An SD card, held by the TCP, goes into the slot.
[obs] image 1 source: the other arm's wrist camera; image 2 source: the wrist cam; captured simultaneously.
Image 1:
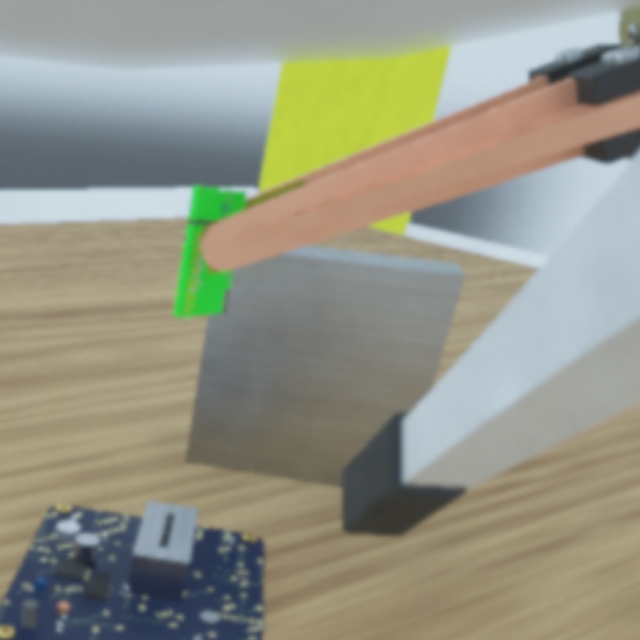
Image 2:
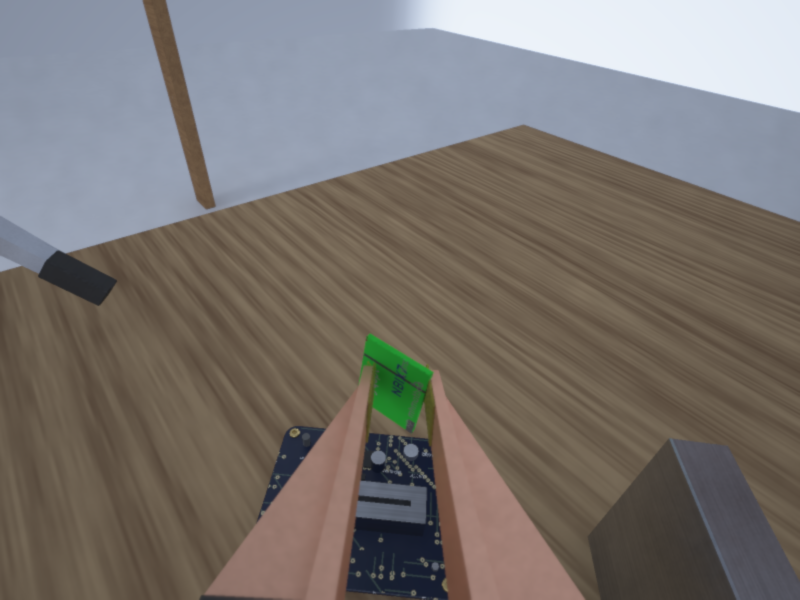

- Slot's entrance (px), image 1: (167, 530)
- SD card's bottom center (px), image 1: (200, 314)
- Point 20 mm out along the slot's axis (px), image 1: (176, 470)
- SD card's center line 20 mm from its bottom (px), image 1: (212, 237)
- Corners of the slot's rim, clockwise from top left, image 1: (166, 513), (175, 514), (167, 548), (158, 547)
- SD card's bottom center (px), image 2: (384, 413)
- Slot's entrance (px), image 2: (384, 500)
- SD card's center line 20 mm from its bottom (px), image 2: (393, 377)
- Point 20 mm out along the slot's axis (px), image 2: (385, 479)
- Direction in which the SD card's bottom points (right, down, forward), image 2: [-0.16, 0.75, 0.65]
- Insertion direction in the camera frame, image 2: [-0.06, 0.76, 0.64]
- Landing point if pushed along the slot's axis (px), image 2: (379, 500)
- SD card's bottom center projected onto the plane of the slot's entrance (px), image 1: (166, 533)

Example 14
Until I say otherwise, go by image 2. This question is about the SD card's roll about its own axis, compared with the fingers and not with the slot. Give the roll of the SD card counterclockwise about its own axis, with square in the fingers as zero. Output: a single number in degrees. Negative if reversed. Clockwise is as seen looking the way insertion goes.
-32

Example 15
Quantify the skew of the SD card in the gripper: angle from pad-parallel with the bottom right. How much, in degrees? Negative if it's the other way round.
-6

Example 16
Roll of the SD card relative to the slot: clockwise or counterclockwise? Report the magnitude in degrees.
29° clockwise

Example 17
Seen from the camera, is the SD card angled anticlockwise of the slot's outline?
No

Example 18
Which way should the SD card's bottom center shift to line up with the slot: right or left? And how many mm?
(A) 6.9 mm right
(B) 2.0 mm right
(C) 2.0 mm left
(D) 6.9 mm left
B

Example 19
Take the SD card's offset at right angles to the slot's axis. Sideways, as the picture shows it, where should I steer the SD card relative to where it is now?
Further right

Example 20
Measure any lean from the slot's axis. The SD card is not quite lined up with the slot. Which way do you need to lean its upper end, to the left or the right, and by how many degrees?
To the left, 6°

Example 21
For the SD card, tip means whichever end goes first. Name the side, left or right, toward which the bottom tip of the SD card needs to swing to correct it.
right

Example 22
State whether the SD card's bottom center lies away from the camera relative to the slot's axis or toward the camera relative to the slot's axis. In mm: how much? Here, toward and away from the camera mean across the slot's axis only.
0.1 mm away

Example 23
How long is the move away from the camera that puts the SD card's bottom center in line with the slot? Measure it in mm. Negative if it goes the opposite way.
-0.1

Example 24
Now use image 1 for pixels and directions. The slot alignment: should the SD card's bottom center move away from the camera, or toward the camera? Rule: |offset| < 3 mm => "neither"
neither

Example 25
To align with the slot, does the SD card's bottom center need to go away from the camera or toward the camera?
Away
